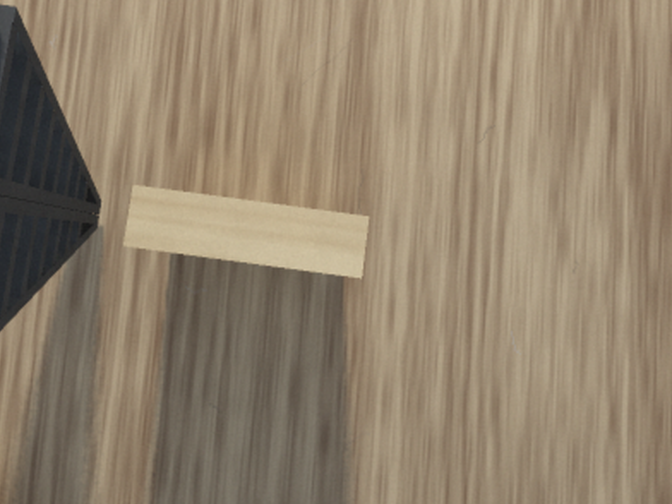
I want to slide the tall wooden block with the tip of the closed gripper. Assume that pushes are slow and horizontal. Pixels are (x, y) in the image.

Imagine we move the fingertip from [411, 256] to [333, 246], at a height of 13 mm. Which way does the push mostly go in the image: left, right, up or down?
left

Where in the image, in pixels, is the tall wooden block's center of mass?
[252, 234]

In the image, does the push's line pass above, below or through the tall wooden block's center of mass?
Through it

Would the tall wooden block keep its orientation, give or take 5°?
Yes.
